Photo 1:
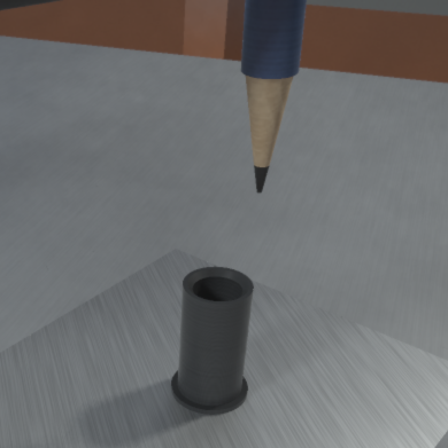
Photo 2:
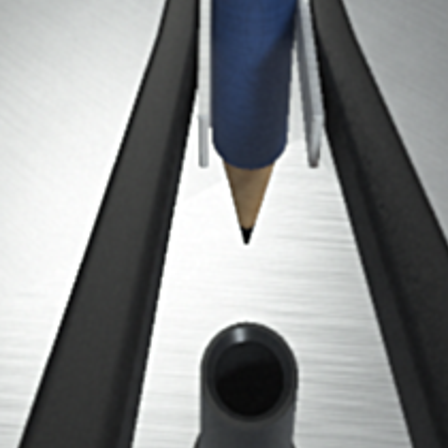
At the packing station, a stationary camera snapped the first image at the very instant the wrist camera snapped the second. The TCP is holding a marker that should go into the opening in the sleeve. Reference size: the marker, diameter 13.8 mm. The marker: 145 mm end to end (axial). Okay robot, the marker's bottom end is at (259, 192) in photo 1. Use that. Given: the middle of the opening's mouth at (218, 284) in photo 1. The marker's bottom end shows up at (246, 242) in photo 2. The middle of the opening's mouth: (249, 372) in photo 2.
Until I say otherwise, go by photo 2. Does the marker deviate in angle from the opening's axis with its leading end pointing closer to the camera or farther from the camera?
farther
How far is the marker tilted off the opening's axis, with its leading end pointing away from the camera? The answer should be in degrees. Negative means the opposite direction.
+2
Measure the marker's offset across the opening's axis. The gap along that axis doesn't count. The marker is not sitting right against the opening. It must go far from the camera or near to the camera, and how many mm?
Near to the camera, by 10.0 mm.
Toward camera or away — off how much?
10.0 mm away from the camera.
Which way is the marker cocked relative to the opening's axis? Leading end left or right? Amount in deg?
0°
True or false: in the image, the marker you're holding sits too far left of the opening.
True
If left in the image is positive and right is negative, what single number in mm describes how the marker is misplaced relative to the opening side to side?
+1.6 mm
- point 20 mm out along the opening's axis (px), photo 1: (223, 221)
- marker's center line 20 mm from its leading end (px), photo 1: (265, 118)
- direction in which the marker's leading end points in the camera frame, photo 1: [0.03, 0.80, 0.60]
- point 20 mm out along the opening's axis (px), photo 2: (251, 314)
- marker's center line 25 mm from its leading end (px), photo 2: (248, 160)
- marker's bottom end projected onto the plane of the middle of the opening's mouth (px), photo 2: (243, 321)
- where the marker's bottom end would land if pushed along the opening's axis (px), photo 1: (249, 277)
